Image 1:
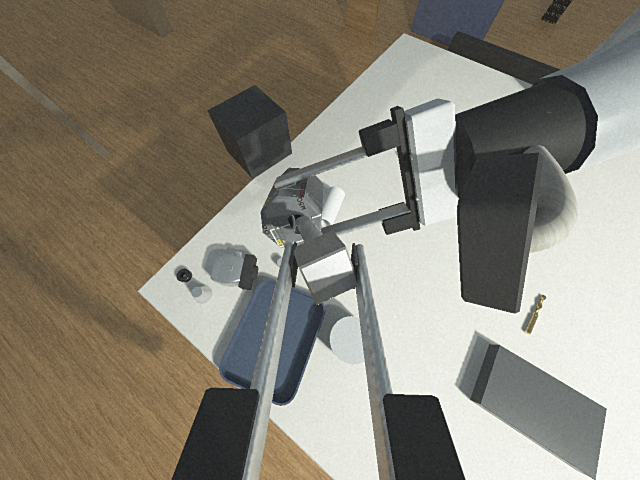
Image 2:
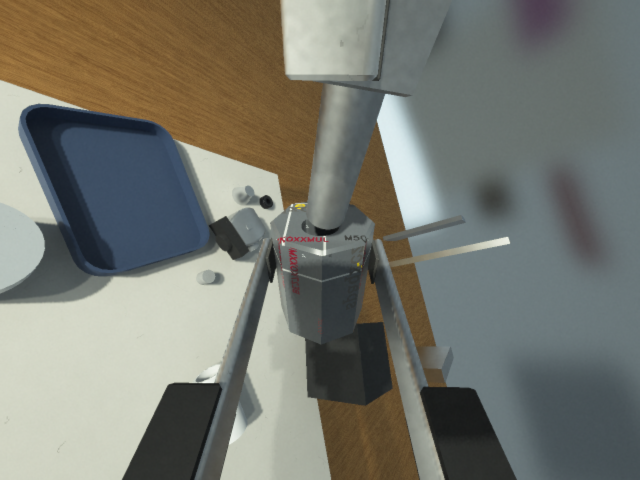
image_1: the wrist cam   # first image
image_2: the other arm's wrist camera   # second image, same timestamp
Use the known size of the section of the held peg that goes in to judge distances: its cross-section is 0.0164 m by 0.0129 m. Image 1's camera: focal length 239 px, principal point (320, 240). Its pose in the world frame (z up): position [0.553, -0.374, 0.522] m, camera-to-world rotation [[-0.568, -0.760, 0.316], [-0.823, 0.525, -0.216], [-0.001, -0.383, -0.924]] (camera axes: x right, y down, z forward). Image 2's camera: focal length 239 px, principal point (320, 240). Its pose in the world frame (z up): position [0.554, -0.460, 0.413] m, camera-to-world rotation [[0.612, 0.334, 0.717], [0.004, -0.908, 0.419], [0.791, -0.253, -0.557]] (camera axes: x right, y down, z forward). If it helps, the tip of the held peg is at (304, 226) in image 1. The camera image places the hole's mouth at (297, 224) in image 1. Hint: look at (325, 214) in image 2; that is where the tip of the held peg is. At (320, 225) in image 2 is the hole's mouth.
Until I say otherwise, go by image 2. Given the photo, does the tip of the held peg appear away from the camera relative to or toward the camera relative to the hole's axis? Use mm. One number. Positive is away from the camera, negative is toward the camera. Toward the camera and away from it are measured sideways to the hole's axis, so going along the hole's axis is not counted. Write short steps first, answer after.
Image 2: leading end at (325, 214), hole at (320, 225)
Image 1: leading end at (304, 226), hole at (297, 224)
Let g be the gap along the axis, d the offset away from image 2's camera, and s the offset to the right in image 2
s ≈ 2.3 mm
In image 2 it looks 4.8 mm out along the axis: 0.85 g + 0.52 d - 0.01 s = 4.8
In image 1 it looks 5.2 mm across the axis (right is positive): -0.84 d - 0.54 s = 5.2
Solving: g = 10.4 mm, d = -7.7 mm
Final answer: -7.7
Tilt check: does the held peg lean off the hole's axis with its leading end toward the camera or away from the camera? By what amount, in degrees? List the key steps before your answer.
If it were straight, the held peg would be seen about 61° from end-on
It's seen about 43° from end-on
Its rear end leans 61 - 43 = 18° toward the camera, so its leading end points away from the camera
Final answer: away, 18°
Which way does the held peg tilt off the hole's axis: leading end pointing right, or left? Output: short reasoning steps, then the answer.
Leading end at (325, 214)
30 mm back along its center line: (339, 151)
If it were straight, that would be at (326, 138)
The difference has a component of 12.2 px right
At about 2.98 px/mm, that's 12.2 / 2.98 = 4.1 mm
Its rear end leans asin(4.1 / 30) = 8° that way, so its leading end points left
Final answer: left
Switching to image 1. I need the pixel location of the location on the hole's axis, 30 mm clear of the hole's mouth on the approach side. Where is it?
(292, 247)
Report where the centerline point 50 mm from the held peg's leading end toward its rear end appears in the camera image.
(318, 254)
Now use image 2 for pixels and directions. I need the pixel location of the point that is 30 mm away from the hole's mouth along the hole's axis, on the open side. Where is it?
(320, 161)
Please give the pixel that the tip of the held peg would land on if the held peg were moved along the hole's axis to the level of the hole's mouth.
(325, 234)
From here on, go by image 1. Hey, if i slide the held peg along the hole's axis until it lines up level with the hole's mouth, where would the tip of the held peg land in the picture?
(305, 219)
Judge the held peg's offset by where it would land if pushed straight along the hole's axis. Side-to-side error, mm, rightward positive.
5.3 mm
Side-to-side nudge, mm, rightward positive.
-5.3 mm
